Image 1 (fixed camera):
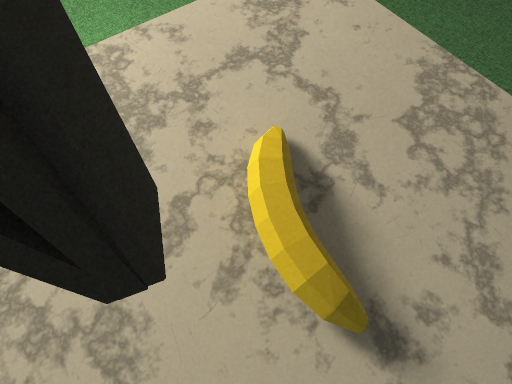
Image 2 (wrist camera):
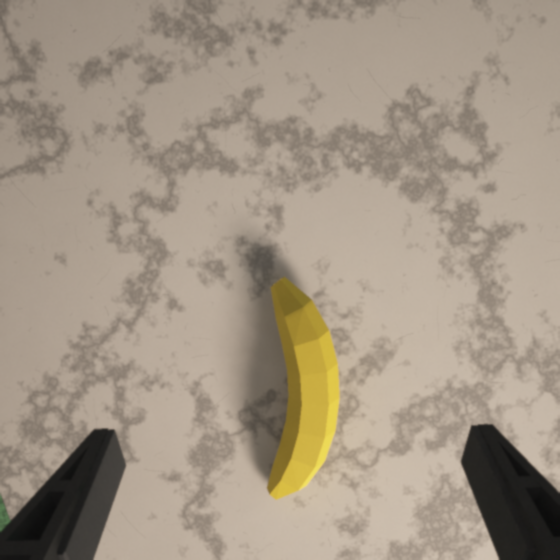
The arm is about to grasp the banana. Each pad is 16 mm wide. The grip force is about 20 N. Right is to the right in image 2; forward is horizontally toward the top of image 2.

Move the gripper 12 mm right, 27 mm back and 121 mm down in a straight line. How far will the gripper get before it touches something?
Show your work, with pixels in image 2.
Path of the gripper's tip: (291, 445) to (311, 388)
Height above the table: 130 mm to 9 mm
Nothing is in the way.
Answer: All the way
